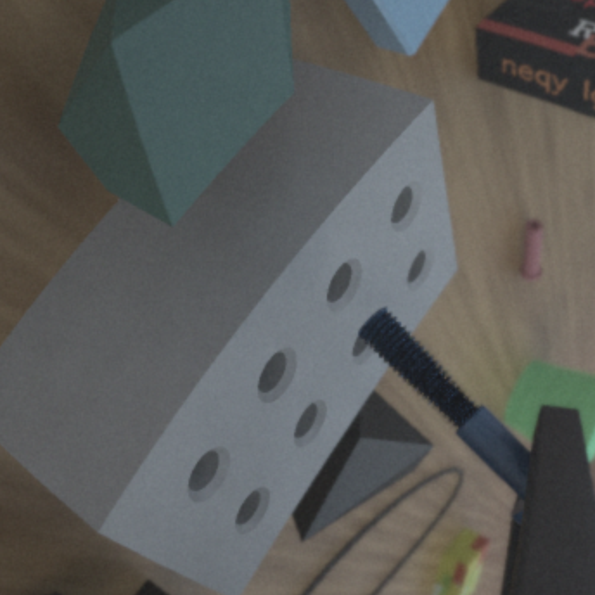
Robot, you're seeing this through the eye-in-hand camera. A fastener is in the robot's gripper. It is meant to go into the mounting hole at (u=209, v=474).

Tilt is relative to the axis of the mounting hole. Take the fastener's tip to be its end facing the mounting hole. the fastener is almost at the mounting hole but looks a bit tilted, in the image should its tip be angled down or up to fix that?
its tip should be angled down.
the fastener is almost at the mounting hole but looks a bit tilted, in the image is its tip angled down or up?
its tip is angled up.
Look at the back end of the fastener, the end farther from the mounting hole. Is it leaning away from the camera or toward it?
Away
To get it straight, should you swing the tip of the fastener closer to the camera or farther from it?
farther
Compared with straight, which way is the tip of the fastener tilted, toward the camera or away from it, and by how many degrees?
Toward the camera, 18°
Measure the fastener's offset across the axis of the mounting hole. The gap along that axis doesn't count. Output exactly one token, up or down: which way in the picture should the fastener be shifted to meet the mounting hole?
down
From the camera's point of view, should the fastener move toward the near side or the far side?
Toward the near side.
